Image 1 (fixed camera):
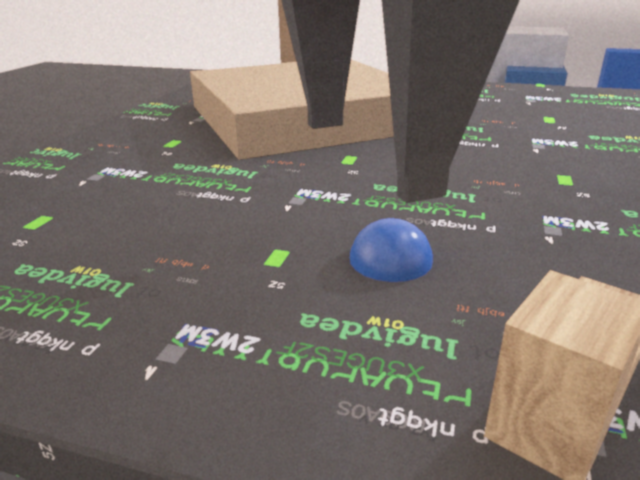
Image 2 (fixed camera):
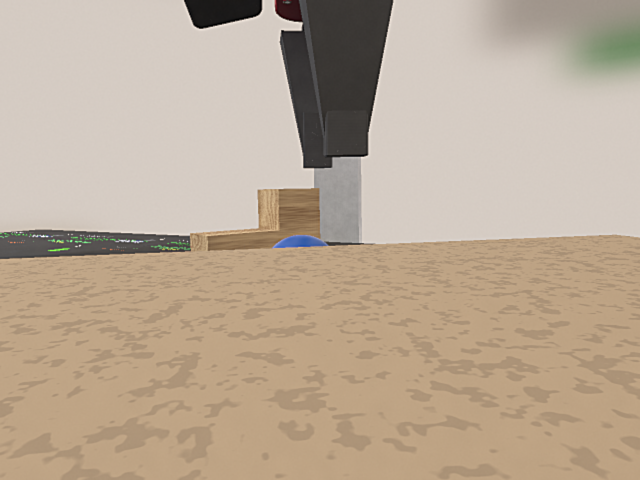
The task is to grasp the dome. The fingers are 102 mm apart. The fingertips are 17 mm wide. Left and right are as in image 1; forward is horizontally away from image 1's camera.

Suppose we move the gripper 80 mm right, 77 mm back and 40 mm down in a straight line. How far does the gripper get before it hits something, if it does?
About 54 mm
